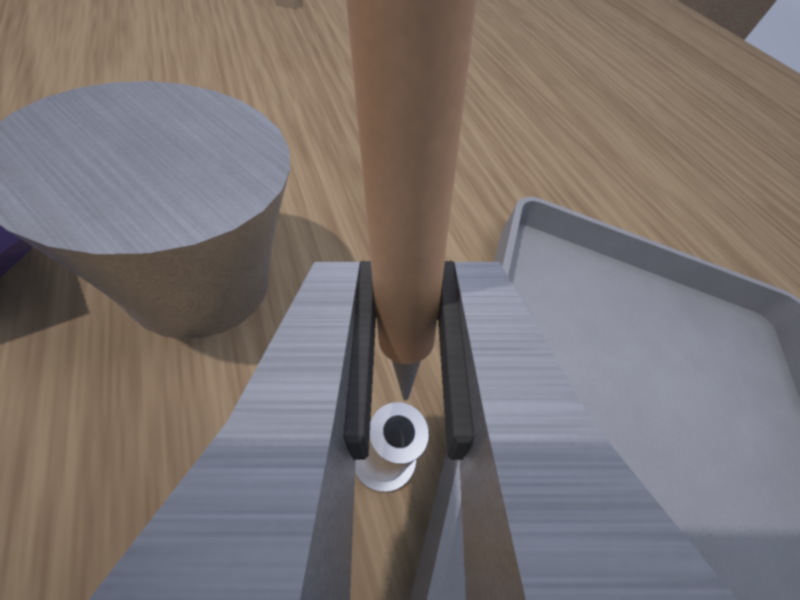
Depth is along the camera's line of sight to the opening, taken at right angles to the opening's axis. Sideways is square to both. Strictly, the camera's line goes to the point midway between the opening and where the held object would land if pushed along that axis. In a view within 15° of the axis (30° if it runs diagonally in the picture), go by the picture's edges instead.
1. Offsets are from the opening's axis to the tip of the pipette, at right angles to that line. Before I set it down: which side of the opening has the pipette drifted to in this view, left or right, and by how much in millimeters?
Left, 2.2 millimeters
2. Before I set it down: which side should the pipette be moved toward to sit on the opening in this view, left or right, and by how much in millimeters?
Right, 2.2 millimeters
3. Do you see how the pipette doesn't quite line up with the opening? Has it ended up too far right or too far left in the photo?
It's ended up too far left.
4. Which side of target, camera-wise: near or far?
Far.
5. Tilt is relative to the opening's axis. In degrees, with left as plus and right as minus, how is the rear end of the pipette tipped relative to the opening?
+11°
